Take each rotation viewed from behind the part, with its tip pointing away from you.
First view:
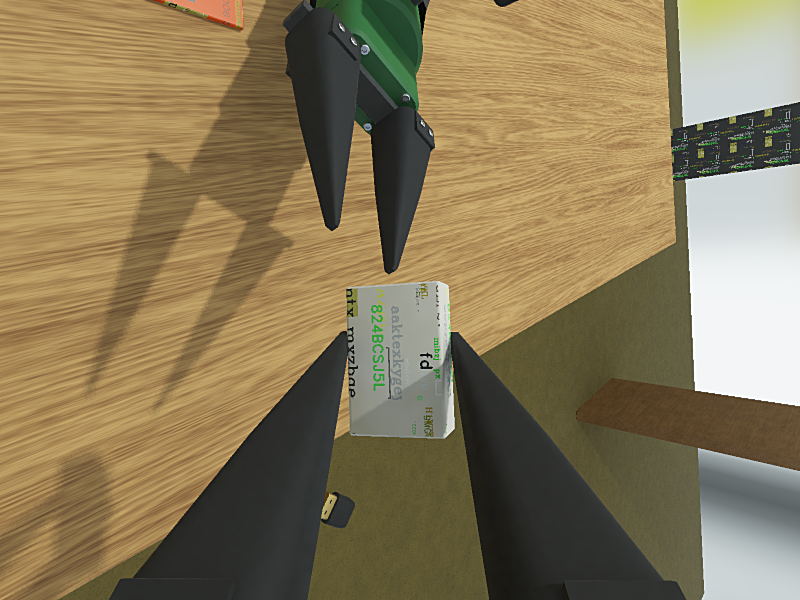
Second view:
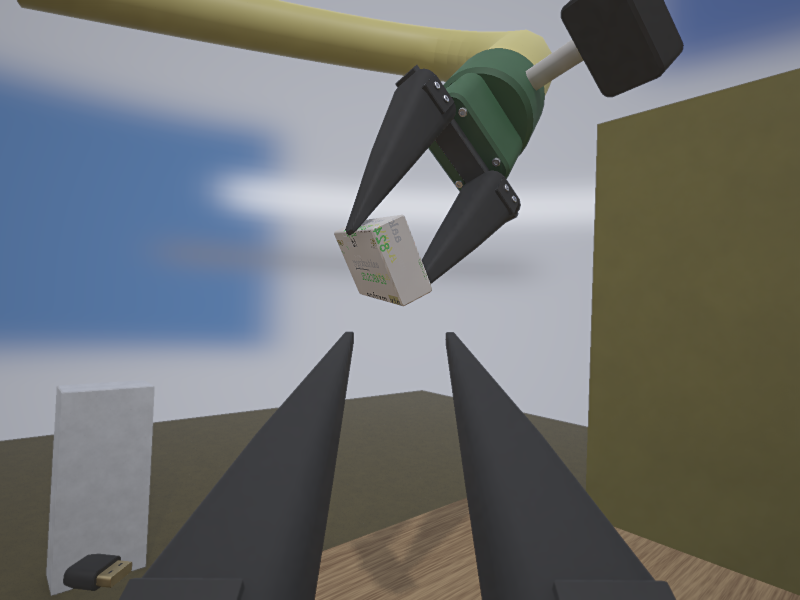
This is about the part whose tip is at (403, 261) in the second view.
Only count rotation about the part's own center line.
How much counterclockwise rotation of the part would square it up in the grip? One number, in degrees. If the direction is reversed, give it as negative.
-18
